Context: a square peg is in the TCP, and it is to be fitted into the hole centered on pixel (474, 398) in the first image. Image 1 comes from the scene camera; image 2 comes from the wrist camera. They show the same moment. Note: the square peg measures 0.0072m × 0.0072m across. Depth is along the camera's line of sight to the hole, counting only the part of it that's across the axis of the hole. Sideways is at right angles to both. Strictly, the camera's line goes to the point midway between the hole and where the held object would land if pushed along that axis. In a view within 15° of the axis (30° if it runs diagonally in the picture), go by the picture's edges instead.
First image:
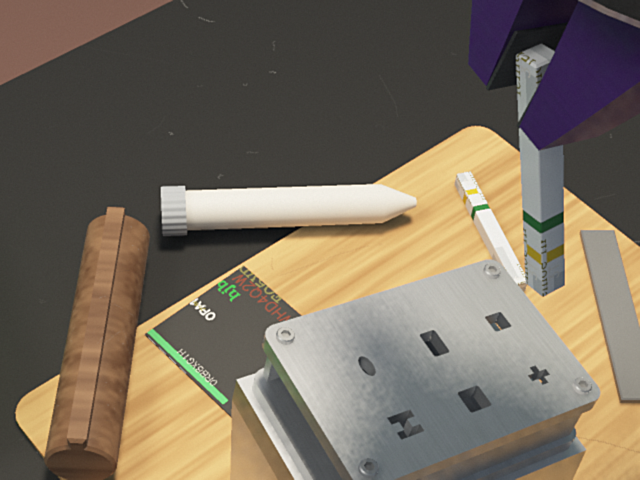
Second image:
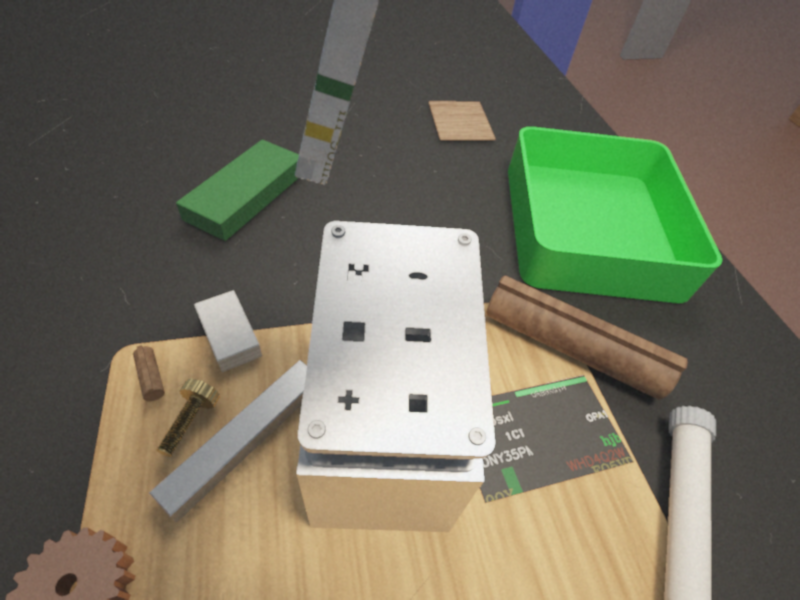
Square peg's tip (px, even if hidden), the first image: (545, 285)
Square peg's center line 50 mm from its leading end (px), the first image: (540, 116)
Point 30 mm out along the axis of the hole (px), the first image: (504, 334)
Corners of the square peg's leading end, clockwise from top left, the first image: (527, 284), (547, 273), (563, 286), (543, 296)
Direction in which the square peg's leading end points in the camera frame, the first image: [0.14, 0.77, 0.62]
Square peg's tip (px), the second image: (311, 173)
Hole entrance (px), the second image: (353, 331)
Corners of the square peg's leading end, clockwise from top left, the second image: (299, 162), (325, 169), (323, 184), (296, 177)
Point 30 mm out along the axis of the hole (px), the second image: (353, 283)
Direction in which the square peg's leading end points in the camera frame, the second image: [-0.34, 0.65, 0.68]
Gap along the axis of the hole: 64.5 mm
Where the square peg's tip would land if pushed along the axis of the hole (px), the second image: (326, 311)
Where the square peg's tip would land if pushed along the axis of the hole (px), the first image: (473, 433)

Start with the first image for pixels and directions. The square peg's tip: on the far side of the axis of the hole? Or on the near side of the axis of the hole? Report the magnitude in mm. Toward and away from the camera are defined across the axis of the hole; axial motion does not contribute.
Near side, 11.8 mm

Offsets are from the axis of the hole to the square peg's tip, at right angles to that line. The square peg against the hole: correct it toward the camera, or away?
away

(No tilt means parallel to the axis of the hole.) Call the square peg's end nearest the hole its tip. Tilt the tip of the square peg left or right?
Left

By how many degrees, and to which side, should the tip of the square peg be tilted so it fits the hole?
20° to the left
